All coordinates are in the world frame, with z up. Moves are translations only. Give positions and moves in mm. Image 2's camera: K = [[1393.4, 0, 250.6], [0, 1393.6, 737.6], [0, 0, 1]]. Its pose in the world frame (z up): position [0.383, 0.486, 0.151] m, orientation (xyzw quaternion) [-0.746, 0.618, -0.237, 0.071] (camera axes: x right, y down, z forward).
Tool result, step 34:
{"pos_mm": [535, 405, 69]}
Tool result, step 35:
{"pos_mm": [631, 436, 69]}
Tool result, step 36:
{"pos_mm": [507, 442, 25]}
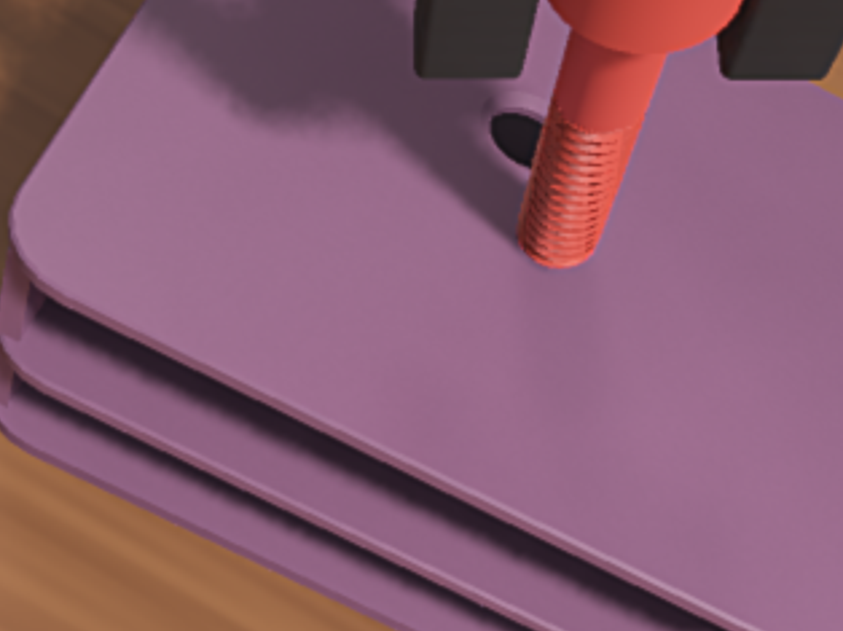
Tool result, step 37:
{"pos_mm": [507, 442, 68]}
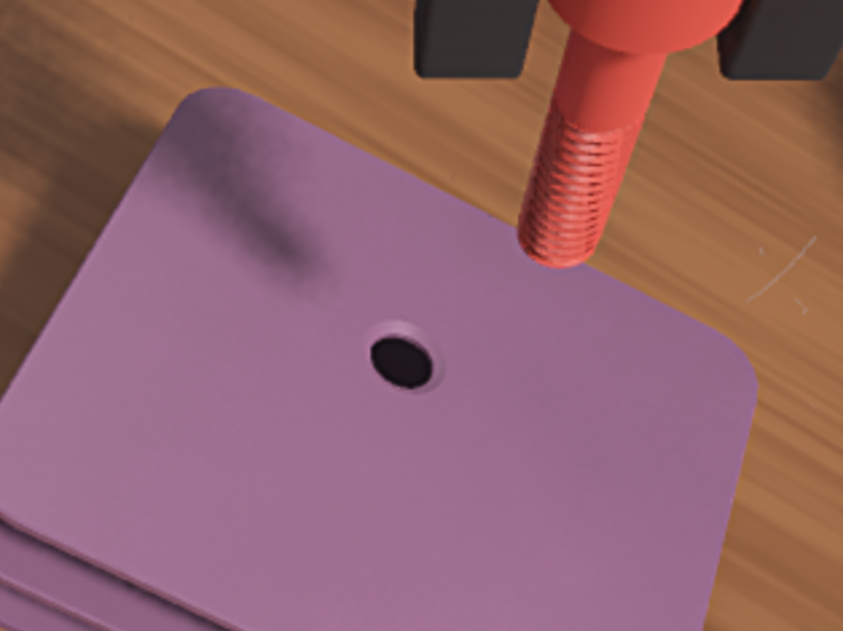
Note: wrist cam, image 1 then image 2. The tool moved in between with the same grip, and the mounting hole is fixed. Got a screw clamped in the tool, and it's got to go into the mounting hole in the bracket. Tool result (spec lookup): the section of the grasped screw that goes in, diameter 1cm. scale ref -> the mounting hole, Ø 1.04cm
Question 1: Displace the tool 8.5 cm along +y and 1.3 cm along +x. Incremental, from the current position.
[13, 85, 0]
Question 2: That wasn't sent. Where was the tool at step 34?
[535, 405, 69]
